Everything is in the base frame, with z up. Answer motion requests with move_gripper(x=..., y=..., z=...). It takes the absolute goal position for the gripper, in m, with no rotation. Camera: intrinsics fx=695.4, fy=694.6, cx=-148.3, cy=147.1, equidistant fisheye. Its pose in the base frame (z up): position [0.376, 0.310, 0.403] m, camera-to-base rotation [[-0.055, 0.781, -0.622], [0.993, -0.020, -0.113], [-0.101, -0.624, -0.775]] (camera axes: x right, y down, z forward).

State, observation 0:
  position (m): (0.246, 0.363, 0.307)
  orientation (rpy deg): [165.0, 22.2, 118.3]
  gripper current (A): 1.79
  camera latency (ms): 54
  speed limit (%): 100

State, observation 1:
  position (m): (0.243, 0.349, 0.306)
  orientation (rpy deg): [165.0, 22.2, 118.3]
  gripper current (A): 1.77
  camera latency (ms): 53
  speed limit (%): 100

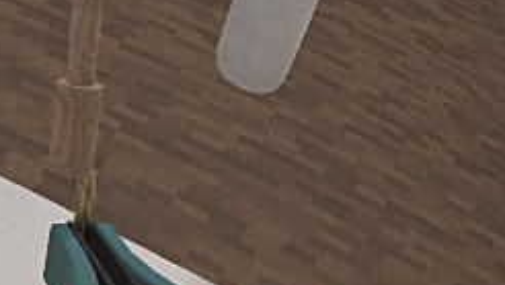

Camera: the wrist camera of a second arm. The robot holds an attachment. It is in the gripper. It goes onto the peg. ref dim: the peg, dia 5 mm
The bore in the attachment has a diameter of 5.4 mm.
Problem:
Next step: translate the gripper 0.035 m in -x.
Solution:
move_gripper(x=0.208, y=0.349, z=0.306)
